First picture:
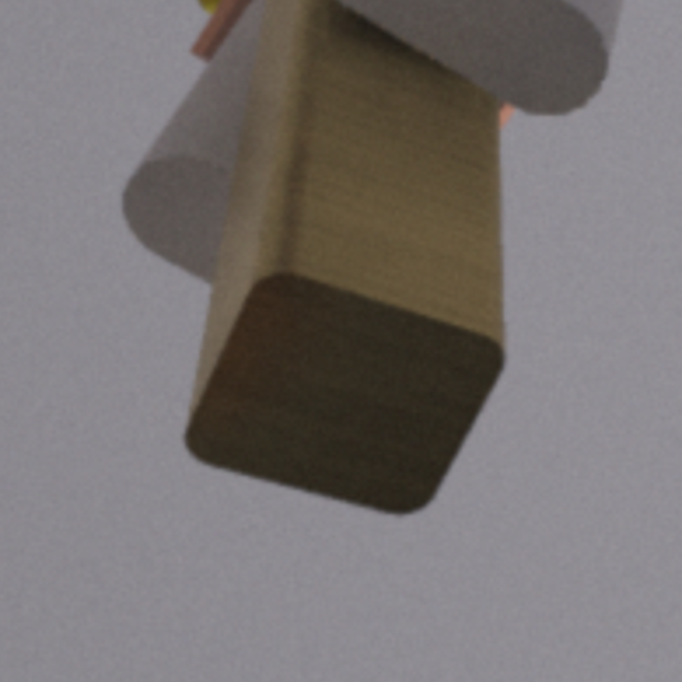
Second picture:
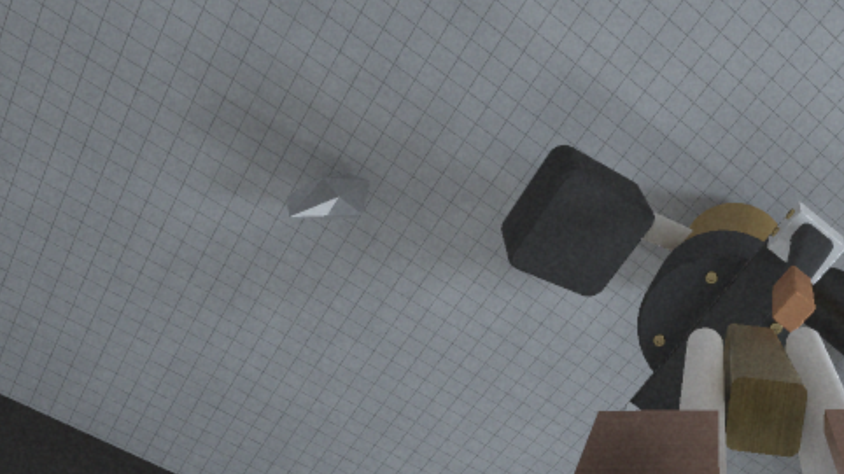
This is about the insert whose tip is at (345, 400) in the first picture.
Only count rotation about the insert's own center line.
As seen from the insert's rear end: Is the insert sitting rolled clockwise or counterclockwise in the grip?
clockwise
